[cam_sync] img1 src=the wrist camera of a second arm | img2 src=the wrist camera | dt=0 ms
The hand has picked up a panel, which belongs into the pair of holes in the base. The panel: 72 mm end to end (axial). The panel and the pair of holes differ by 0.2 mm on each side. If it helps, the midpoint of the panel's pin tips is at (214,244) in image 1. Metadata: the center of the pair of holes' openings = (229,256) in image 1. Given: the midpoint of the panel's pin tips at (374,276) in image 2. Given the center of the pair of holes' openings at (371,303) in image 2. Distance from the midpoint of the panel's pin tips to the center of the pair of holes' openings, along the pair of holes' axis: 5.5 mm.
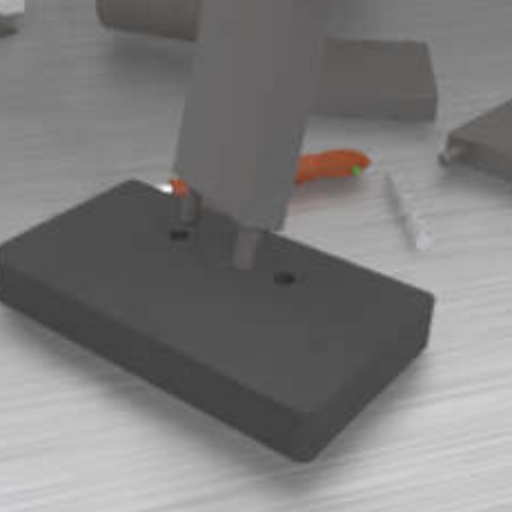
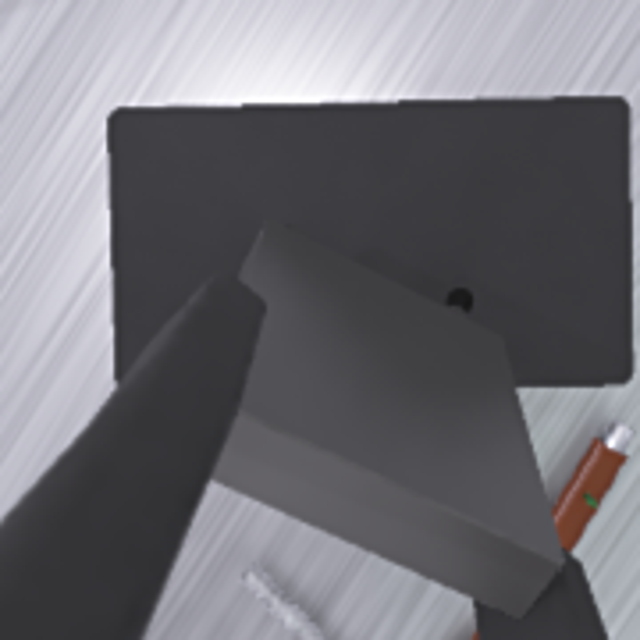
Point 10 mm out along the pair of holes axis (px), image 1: (230,220)
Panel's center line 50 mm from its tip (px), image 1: (256,31)
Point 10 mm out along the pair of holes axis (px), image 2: (370,308)
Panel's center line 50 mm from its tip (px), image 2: (373,415)
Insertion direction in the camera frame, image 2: [0.01, -0.04, 1.00]
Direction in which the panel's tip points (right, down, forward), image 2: [0.00, -0.34, 0.94]
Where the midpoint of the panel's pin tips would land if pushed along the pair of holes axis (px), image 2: (374,274)
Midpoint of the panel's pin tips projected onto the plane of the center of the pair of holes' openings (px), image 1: (214,263)

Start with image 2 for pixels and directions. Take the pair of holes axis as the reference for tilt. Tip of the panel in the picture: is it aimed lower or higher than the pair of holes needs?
higher

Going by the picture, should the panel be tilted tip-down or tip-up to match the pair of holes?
tip-down

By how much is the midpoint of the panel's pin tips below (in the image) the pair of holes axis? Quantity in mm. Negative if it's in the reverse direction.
-5.3

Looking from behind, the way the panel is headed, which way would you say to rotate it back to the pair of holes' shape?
Counterclockwise.

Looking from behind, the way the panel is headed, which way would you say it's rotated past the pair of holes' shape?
Clockwise.

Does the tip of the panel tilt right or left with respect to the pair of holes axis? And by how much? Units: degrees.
Left, 1°

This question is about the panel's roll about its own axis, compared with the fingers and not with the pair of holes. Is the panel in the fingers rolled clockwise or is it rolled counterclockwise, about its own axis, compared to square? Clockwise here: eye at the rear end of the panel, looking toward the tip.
Counterclockwise

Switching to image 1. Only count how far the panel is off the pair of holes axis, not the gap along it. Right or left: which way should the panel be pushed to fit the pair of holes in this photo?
It should be pushed to the right.

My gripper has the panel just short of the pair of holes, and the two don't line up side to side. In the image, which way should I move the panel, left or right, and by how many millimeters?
Right, 3.7 mm
